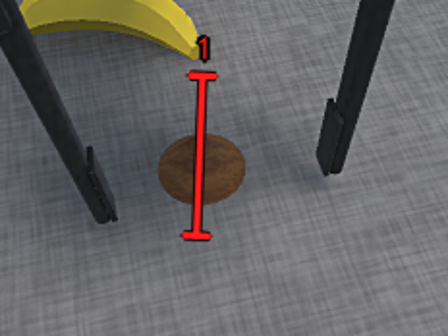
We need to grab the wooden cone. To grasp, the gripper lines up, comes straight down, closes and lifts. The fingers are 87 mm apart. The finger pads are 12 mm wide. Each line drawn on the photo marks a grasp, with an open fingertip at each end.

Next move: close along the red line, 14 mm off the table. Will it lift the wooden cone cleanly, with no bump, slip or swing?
No.
